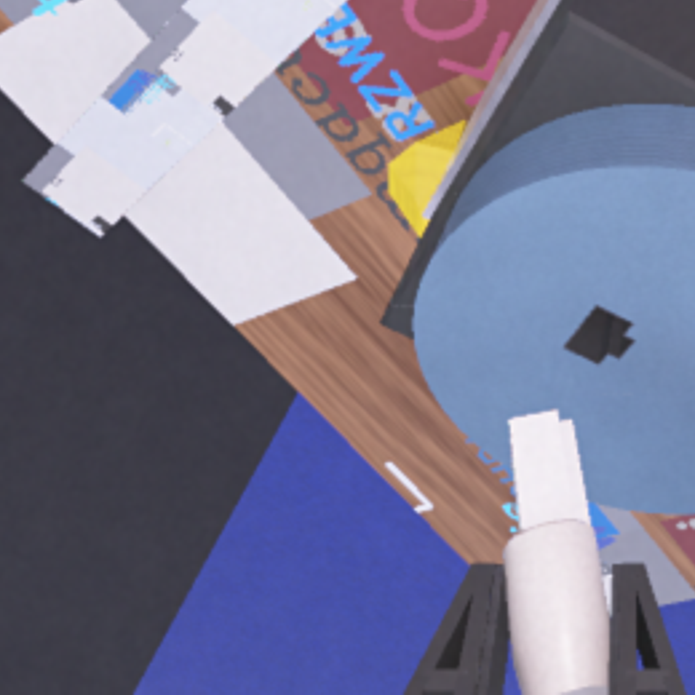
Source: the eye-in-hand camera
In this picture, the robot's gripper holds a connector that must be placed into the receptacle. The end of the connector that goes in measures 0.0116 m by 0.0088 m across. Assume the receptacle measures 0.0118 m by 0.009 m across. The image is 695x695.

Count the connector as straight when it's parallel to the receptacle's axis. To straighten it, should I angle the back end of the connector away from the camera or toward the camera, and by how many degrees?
Toward the camera, 7 degrees
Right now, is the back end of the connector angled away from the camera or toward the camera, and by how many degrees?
Away from the camera, 7 degrees
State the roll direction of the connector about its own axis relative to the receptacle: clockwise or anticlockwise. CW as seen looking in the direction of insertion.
anticlockwise
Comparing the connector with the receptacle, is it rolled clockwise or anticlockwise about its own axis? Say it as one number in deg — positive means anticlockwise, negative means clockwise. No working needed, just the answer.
27
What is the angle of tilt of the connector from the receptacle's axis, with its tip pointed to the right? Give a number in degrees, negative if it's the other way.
-20
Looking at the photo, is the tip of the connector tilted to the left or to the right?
To the left.
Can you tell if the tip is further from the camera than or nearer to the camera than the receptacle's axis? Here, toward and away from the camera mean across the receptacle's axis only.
nearer
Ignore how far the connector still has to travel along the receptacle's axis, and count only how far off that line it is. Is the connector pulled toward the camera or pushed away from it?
pulled
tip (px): (533, 434)
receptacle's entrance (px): (597, 335)
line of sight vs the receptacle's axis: 48 degrees
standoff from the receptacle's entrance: 22.4 mm
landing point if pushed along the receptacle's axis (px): (560, 316)
